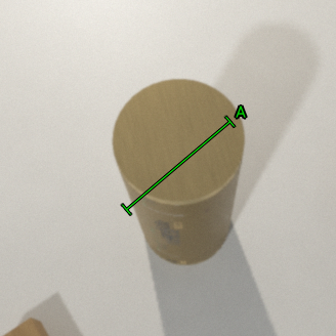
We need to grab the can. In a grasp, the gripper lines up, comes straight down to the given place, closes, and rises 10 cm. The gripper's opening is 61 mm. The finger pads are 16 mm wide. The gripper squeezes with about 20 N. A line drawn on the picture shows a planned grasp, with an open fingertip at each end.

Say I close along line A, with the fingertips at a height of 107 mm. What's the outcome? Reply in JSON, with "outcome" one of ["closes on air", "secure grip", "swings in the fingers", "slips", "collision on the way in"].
{"outcome": "secure grip"}
